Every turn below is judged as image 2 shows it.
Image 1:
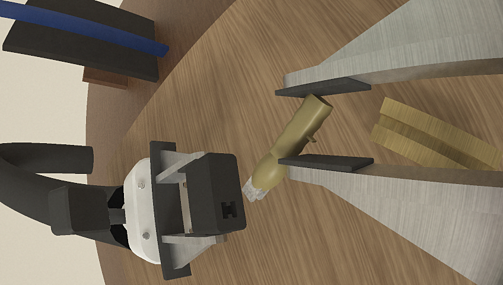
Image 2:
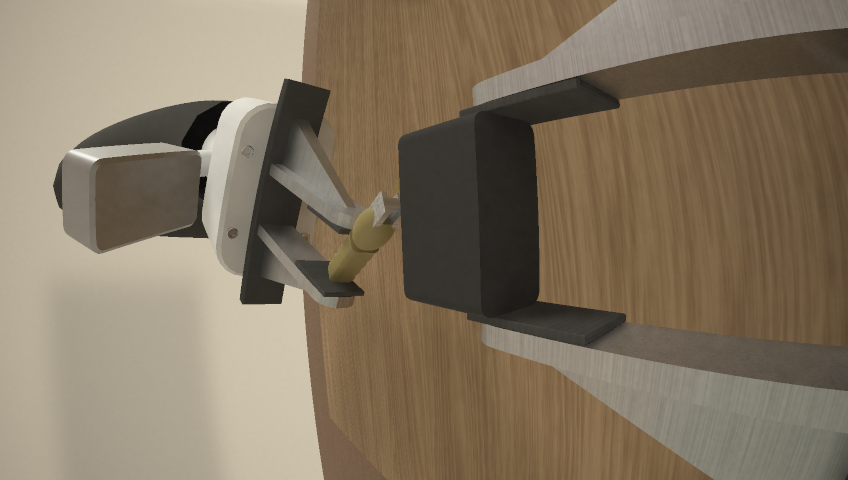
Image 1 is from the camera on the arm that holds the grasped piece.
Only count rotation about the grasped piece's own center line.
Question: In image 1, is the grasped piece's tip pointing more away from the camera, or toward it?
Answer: away
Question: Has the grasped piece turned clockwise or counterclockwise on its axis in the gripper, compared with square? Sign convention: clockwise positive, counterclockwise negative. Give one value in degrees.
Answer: -7
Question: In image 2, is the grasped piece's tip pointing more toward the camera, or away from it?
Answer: toward
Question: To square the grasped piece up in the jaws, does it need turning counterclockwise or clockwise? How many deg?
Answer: 7 deg clockwise
